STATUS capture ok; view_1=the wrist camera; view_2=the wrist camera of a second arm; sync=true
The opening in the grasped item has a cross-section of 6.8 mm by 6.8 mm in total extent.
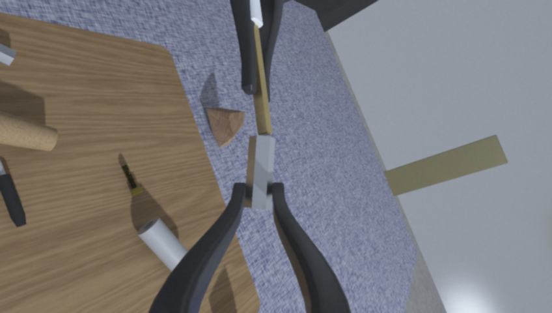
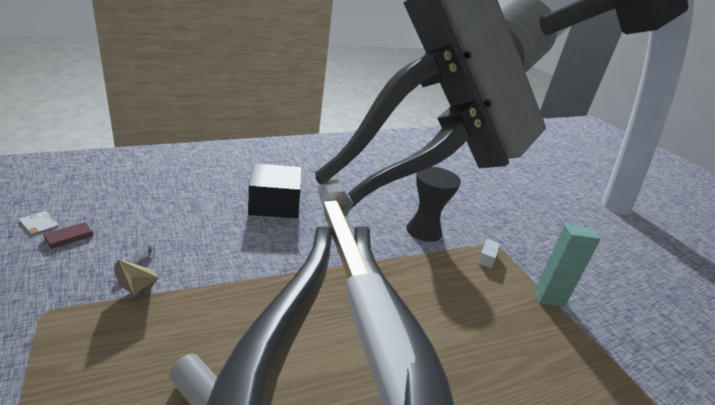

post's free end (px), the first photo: (265, 134)
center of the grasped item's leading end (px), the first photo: (262, 137)
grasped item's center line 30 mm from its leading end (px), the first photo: (258, 192)
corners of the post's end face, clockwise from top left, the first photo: (258, 135), (267, 133), (271, 134), (263, 136)
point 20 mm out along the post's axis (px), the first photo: (269, 170)
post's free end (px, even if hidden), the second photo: (330, 207)
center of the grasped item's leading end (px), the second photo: (338, 204)
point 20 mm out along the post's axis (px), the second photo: (323, 191)
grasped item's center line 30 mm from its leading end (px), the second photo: (331, 191)
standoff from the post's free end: 2 mm
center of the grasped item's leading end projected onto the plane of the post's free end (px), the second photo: (338, 206)
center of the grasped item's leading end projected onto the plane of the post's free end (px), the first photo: (261, 133)
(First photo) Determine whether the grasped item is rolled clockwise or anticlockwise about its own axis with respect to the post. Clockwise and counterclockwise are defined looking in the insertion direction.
clockwise
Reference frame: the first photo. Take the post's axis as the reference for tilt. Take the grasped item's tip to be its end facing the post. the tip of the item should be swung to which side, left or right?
left
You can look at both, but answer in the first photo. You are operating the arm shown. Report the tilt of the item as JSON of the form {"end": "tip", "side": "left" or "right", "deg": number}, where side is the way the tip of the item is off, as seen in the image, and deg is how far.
{"end": "tip", "side": "right", "deg": 11}
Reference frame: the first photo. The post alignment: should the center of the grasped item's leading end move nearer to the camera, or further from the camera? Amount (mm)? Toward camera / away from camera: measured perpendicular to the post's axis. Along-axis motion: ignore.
further, 4 mm
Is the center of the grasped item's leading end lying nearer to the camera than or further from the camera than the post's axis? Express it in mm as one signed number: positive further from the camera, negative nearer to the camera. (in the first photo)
-4
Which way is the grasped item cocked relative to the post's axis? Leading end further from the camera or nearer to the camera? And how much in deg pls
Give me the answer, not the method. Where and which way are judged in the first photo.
nearer, 1°
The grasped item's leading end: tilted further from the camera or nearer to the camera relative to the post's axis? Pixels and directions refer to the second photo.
nearer
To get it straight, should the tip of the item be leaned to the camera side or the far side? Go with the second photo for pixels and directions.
Lean it 11° to the far side.
